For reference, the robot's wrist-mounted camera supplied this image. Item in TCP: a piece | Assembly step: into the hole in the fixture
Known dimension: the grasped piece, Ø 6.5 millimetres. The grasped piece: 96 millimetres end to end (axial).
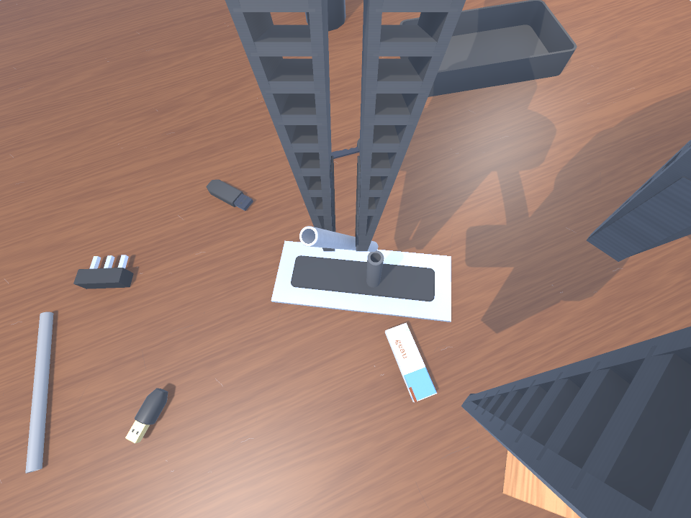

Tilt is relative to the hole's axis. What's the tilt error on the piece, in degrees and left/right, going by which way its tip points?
12° right

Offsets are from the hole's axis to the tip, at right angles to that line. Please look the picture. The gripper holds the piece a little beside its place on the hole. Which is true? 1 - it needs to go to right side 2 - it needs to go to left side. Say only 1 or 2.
1

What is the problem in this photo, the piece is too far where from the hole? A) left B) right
A

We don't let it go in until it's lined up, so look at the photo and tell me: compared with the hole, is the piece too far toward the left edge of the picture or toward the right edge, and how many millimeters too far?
Toward the left edge, 2.3 mm

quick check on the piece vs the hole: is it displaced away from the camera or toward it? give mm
away from the camera, 1.2 mm

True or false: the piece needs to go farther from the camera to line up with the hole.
False

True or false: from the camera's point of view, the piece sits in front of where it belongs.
False

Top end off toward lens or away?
toward

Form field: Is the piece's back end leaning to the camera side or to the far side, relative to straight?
The back end leans 25° to the camera side.

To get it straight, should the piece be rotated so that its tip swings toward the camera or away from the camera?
Toward the camera
